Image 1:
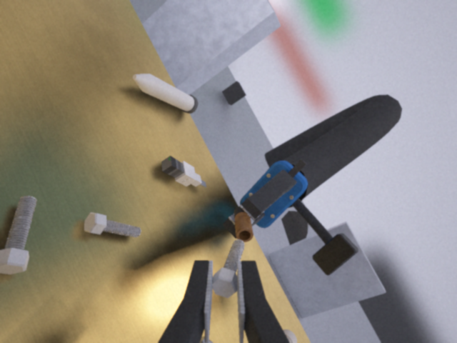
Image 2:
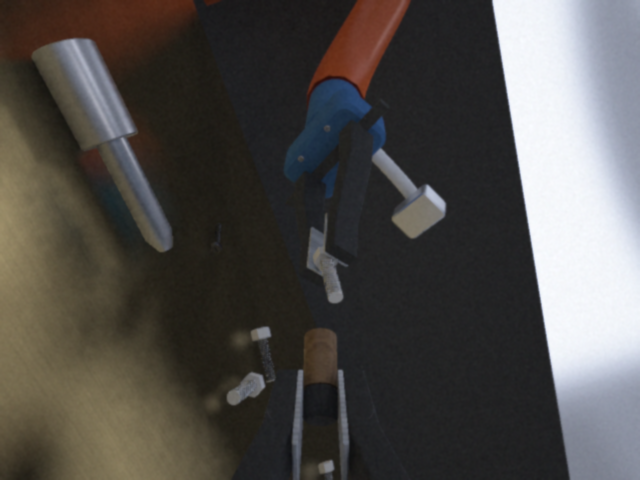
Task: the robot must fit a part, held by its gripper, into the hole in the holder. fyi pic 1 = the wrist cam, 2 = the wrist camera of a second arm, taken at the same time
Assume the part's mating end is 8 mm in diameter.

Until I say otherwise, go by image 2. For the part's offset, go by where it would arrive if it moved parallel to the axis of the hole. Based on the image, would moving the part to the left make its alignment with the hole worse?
No
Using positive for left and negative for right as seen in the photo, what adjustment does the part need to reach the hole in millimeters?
+7.3 mm
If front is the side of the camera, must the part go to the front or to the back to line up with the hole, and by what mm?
To the front, 15.1 mm.
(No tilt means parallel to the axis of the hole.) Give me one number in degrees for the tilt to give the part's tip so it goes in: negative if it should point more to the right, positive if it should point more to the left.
+8°
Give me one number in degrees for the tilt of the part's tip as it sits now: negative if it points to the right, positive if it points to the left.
-8°
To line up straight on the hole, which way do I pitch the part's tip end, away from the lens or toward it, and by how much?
Away from the lens, 14°
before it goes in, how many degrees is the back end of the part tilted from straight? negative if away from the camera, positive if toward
-14°
